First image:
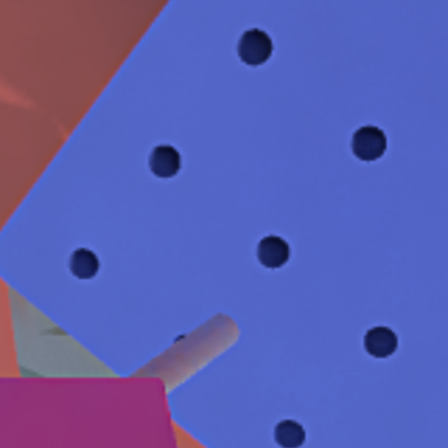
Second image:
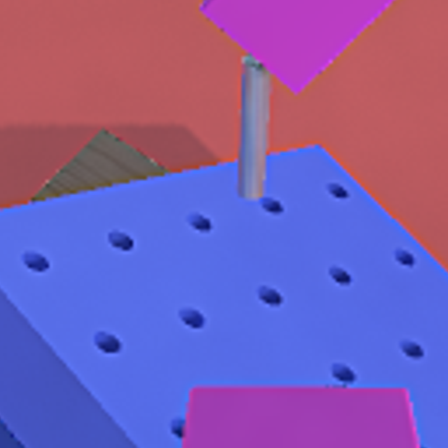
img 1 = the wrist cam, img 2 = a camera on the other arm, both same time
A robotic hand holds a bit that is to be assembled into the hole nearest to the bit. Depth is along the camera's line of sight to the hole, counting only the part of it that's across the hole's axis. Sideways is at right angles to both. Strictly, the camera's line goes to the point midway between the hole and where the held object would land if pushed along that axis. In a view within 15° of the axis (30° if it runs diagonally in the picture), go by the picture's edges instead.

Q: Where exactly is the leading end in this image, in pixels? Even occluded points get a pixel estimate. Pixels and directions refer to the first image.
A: x=225, y=328
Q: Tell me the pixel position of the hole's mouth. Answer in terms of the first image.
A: x=272, y=252
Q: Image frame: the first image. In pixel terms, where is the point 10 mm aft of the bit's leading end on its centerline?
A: x=186, y=357
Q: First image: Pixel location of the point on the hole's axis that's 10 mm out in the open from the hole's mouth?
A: x=262, y=272
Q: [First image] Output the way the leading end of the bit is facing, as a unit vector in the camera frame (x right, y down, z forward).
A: [0.62, -0.45, 0.64]
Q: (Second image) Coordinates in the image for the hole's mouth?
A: x=192, y=317
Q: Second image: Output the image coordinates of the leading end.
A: x=250, y=193
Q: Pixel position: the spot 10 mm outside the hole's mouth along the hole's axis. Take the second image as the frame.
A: x=213, y=278
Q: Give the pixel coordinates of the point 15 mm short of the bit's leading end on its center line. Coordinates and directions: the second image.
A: x=254, y=123
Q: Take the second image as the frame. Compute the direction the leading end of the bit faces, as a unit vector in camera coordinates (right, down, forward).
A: [-0.04, 0.70, 0.72]
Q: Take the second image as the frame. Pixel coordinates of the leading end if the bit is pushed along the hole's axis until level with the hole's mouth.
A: x=183, y=319
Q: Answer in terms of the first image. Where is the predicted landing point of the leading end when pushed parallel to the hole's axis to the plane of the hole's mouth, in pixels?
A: x=262, y=260
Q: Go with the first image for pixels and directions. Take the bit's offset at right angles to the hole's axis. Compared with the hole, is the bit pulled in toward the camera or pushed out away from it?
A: Pushed out
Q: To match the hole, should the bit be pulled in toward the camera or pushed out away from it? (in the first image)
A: Pulled in
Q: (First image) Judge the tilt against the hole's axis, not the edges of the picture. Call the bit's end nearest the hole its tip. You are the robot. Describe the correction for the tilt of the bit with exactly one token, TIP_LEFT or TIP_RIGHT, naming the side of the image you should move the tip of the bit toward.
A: TIP_LEFT
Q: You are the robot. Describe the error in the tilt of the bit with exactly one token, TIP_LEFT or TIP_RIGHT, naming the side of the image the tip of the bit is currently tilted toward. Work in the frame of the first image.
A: TIP_RIGHT
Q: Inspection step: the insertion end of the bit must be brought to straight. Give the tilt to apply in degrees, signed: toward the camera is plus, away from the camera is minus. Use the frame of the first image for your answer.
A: -14.4°
